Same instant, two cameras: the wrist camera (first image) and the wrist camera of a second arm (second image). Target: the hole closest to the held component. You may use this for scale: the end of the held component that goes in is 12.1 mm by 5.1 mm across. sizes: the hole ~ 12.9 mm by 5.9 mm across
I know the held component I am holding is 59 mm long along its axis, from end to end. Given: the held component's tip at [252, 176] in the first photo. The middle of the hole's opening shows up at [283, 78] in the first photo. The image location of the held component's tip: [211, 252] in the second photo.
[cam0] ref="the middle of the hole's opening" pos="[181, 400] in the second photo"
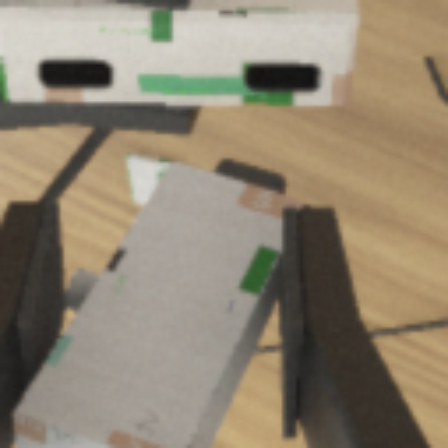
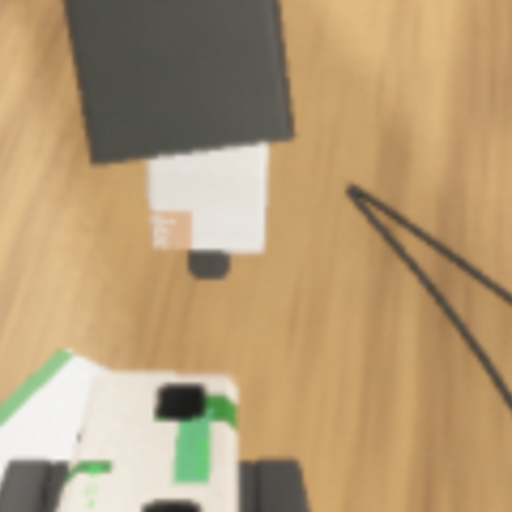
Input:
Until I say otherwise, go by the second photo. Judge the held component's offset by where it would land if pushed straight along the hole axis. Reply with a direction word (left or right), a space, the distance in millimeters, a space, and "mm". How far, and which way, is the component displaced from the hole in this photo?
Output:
right 4.0 mm
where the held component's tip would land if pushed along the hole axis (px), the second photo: [211, 415]
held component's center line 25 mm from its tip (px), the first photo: [195, 282]
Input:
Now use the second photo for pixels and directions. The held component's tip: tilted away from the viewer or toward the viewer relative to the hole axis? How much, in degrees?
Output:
20° away
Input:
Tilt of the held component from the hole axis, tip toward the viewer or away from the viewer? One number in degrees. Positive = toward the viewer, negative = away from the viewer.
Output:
-20
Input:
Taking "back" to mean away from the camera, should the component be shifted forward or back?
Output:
back
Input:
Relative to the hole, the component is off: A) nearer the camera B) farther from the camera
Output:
A
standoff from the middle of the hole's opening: 21.6 mm
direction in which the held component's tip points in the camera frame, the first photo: [0.35, -0.59, 0.72]
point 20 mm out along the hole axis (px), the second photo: [179, 253]
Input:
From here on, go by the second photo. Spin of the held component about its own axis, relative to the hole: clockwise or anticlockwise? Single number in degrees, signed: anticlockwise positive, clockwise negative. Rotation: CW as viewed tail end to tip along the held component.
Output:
-3
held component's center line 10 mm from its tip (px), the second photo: [211, 183]
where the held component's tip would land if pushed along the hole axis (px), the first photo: [252, 95]
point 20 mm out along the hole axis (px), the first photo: [285, 151]
